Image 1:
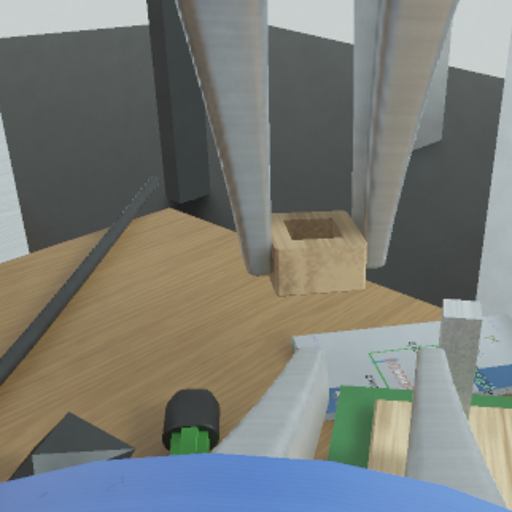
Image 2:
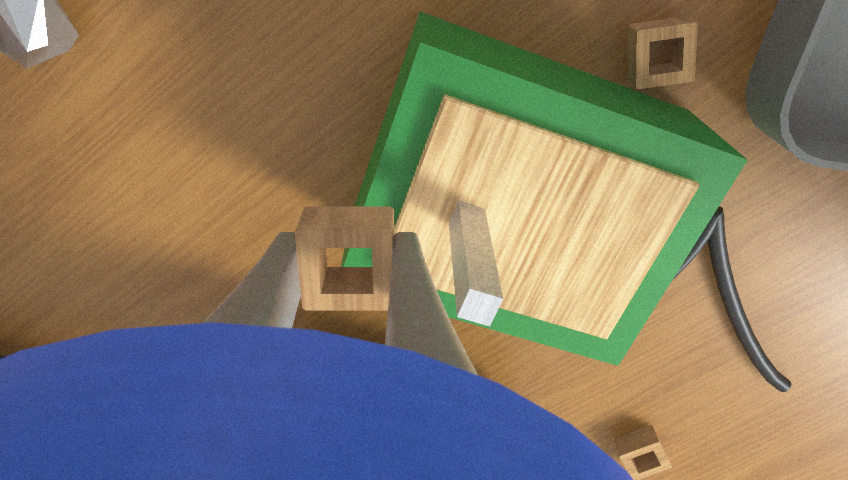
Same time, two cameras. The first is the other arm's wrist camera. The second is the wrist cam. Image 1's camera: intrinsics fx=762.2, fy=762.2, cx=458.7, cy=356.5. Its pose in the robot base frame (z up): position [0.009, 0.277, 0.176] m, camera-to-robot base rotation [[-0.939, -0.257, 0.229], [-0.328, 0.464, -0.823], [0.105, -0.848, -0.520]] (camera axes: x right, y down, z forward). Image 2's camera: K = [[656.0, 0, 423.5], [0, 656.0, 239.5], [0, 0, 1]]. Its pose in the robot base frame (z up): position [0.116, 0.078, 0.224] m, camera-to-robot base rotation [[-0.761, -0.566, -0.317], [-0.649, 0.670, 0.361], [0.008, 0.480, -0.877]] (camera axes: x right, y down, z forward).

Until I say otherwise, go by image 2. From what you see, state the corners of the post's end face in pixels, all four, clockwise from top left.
[469, 288], [503, 298], [489, 326], [457, 317]
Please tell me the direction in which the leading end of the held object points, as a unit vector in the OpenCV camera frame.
[-0.01, -0.48, 0.88]
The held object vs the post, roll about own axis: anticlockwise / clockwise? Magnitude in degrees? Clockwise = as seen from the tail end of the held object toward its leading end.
19.1° anticlockwise
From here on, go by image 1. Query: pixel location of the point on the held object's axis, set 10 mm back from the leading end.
[312, 232]
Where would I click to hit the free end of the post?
[462, 309]
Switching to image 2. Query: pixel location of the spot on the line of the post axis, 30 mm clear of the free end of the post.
[492, 396]
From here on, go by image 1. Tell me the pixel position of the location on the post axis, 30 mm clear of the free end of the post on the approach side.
[478, 175]
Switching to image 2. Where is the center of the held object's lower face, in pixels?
[350, 245]
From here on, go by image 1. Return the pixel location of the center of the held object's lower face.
[312, 274]
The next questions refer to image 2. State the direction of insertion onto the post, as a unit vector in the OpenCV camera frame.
[-0.01, -0.48, 0.88]
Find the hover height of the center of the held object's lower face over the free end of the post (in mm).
1.9
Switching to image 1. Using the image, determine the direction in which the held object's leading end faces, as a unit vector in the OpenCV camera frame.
[-0.10, 0.85, 0.52]
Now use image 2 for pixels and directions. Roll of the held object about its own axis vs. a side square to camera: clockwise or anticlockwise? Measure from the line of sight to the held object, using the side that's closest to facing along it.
anticlockwise
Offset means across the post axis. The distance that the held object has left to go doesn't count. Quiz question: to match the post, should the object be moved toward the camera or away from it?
Away from it
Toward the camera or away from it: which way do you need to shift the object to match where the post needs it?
Away
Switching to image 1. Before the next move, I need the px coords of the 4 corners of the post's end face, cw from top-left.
[443, 298], [480, 301], [482, 319], [443, 316]
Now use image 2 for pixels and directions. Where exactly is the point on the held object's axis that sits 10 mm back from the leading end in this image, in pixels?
[346, 269]
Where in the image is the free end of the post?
[480, 307]
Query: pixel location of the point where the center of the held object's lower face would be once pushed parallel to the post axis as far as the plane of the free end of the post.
[351, 241]
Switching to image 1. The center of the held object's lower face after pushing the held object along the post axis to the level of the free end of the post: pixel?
[312, 282]
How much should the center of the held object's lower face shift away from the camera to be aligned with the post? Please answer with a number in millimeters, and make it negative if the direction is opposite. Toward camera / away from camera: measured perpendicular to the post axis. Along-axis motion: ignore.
-7.9
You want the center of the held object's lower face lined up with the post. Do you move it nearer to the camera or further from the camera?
nearer
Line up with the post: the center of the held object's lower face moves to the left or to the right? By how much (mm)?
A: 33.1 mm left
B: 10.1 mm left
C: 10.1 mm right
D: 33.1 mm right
D
